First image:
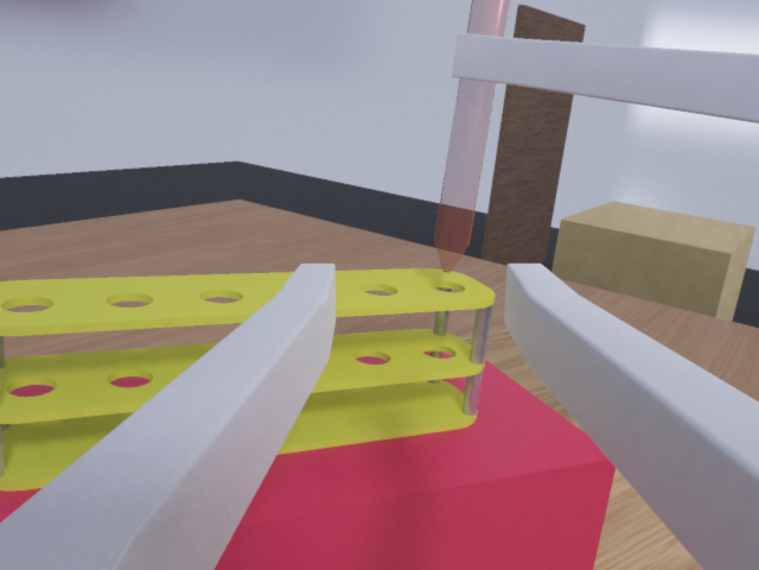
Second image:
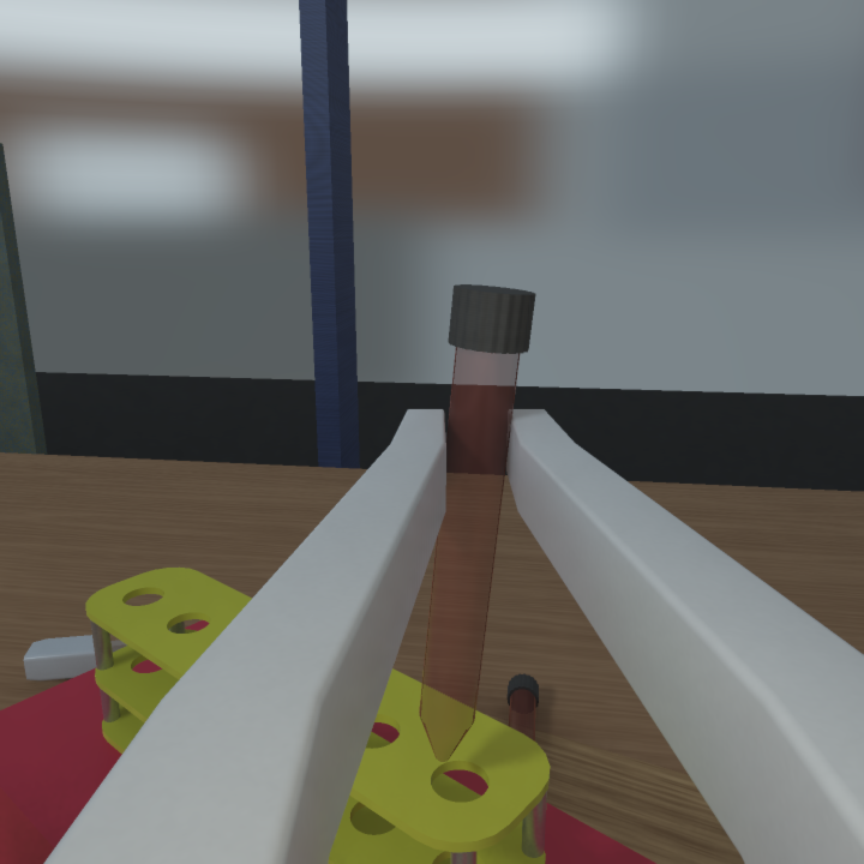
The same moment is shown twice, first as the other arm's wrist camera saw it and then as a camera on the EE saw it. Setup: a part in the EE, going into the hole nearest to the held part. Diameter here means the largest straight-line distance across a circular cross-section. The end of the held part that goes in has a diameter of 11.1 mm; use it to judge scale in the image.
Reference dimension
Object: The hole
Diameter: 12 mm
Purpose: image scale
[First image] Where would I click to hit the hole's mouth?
(447, 286)
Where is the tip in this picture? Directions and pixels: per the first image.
(446, 271)
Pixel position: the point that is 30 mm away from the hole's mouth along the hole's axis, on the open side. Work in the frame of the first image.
(459, 195)
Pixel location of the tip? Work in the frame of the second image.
(442, 757)
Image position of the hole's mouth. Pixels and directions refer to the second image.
(459, 780)
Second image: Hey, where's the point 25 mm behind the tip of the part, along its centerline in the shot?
(454, 648)
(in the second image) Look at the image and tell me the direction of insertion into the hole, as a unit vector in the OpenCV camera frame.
[0.00, 0.96, 0.27]
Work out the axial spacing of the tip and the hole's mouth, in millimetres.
6.0
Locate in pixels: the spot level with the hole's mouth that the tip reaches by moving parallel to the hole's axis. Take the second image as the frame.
(442, 782)
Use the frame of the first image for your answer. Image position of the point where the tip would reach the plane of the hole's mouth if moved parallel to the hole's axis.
(444, 289)
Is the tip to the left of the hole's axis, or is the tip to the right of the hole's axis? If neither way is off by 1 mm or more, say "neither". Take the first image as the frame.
neither
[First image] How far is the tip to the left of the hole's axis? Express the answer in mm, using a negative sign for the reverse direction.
0.8
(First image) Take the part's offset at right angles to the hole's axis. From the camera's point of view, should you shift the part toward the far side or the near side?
The far side
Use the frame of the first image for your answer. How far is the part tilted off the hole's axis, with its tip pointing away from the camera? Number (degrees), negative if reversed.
-5
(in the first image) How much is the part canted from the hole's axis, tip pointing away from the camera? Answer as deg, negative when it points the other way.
-5
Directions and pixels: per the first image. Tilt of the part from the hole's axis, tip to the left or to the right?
Left
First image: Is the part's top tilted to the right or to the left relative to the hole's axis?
Right
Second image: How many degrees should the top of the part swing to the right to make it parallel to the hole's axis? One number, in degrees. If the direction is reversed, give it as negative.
-5
